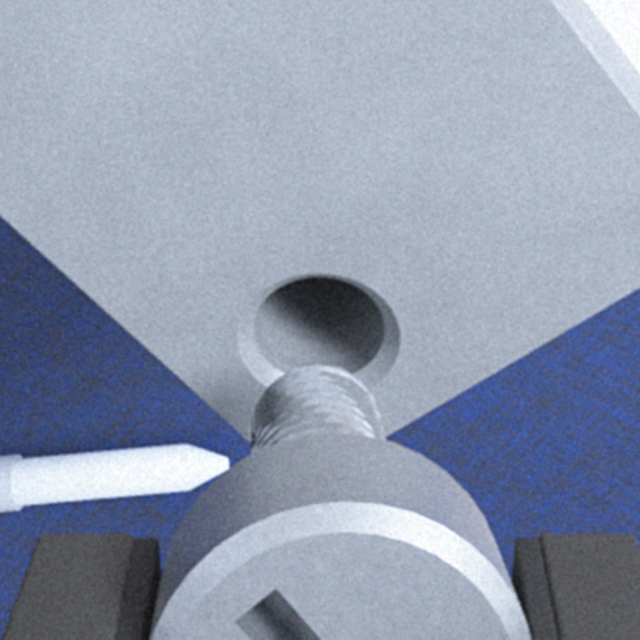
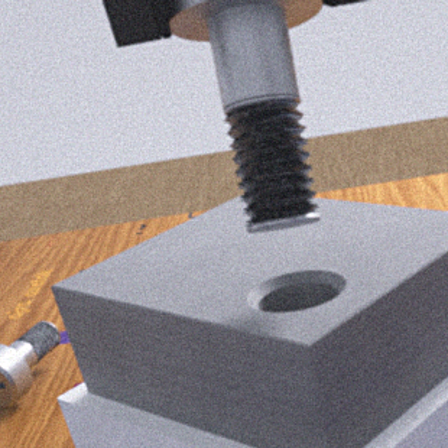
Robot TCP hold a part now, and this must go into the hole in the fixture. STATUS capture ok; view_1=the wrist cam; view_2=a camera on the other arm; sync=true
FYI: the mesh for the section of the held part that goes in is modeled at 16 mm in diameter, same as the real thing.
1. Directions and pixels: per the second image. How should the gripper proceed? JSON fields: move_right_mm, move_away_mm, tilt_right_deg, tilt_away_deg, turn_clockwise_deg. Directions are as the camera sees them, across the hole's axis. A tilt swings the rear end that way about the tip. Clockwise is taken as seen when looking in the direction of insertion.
{"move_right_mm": 0.0, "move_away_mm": 1.2, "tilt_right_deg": -1, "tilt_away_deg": -22, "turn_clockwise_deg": 0}
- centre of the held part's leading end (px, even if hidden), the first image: (316, 424)
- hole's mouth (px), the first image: (318, 340)
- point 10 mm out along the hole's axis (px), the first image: (317, 392)
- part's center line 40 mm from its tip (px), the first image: (332, 597)
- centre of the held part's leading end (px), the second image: (284, 226)
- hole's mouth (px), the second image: (296, 290)
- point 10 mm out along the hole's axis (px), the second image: (287, 245)
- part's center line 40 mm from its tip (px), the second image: (246, 19)
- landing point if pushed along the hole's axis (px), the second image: (296, 292)
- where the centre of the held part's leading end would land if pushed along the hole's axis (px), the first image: (317, 347)
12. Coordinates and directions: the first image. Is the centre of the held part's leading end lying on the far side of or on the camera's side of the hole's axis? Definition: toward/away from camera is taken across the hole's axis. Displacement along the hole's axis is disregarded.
far side
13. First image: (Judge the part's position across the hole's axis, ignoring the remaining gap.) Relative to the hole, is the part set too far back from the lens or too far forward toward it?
Too far back from the lens, 1.2 mm.
